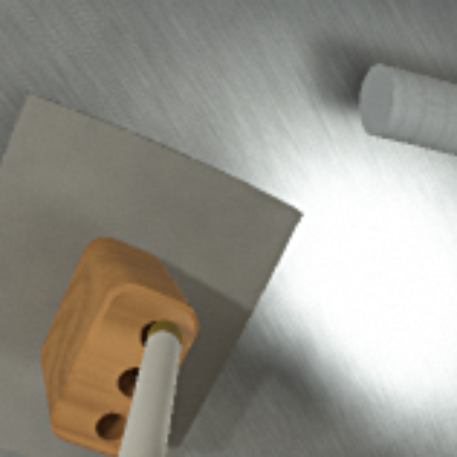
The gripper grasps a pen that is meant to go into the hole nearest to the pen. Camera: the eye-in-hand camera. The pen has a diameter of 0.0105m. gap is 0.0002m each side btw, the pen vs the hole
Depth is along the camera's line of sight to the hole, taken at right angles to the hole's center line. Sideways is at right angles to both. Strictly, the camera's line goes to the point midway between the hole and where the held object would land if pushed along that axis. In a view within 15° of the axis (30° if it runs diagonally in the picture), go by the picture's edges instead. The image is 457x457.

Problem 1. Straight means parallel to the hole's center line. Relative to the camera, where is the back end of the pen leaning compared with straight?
Toward the camera
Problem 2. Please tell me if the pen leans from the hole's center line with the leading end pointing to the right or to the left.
right
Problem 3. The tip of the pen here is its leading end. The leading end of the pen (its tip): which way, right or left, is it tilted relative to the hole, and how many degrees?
Right, 13°
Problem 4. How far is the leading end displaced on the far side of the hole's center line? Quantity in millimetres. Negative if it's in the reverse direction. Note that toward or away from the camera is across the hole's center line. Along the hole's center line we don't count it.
-1.0
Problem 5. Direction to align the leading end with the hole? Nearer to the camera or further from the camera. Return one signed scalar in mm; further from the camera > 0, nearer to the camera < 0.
+1.0
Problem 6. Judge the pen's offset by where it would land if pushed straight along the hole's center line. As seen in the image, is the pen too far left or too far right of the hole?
Too far right
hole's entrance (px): (156, 336)
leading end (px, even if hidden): (165, 334)
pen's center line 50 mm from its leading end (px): (152, 402)
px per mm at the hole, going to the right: 3.1
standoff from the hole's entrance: 3.5 mm
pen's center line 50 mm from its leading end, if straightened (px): (203, 409)
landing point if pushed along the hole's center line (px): (163, 330)
